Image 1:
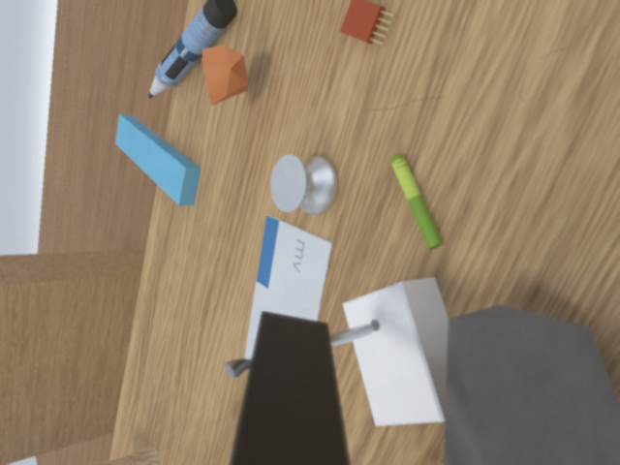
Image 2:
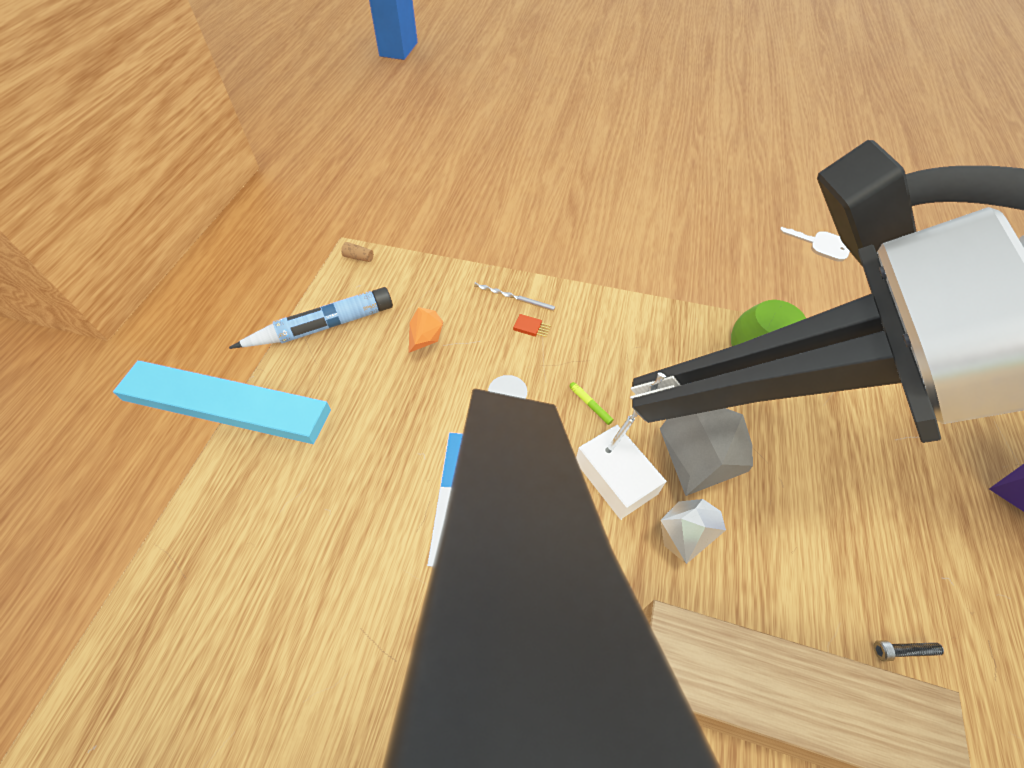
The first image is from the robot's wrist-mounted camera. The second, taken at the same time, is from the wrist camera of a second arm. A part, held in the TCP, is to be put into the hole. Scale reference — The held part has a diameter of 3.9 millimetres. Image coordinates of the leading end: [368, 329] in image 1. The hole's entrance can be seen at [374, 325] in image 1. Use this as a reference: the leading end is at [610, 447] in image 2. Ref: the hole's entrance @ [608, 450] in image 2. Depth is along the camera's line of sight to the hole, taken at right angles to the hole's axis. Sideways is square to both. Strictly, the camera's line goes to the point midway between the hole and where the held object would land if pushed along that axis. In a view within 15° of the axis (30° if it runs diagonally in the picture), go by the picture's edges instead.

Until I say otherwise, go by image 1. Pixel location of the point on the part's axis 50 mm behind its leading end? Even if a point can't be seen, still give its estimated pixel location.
[272, 357]
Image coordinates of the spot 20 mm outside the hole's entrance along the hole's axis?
[332, 335]
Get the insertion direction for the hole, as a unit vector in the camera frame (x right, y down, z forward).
[0.75, -0.01, 0.66]
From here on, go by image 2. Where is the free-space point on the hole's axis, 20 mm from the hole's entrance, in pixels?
[614, 433]
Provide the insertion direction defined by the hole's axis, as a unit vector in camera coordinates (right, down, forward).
[-0.01, 0.56, 0.83]
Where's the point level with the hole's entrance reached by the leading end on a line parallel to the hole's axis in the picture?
[609, 450]
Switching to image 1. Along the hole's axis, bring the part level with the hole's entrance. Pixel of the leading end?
[376, 327]
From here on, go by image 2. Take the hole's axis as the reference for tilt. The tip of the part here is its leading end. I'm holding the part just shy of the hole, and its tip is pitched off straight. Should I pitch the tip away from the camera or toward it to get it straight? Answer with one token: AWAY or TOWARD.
AWAY
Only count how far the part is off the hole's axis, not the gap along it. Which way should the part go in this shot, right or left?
It should go left.
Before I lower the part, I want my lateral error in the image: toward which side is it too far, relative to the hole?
The right.
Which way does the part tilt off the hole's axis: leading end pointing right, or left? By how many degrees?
Left, 10°
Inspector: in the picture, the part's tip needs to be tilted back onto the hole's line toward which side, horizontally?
Right
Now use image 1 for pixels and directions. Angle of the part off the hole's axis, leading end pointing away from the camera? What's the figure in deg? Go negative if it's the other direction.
15
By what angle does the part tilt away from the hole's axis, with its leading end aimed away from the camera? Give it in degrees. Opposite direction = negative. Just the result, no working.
15
